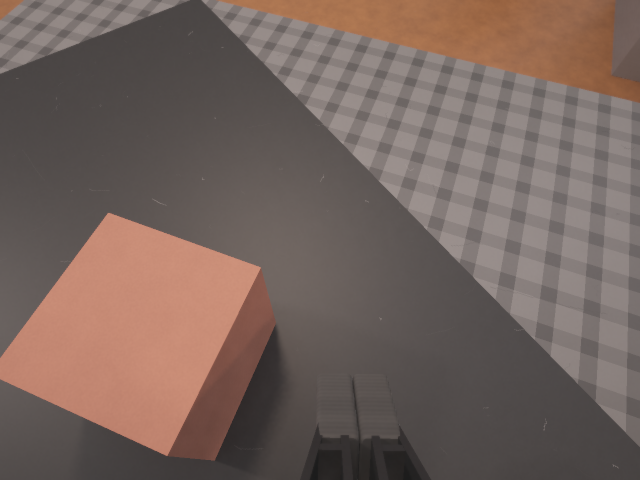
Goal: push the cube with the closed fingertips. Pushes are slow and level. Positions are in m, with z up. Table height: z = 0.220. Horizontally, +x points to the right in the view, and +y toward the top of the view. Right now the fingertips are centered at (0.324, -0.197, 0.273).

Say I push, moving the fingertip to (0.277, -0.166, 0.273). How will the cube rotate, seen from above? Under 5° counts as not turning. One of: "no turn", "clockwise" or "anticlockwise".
anticlockwise

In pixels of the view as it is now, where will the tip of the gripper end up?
(205, 296)

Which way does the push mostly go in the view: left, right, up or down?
left
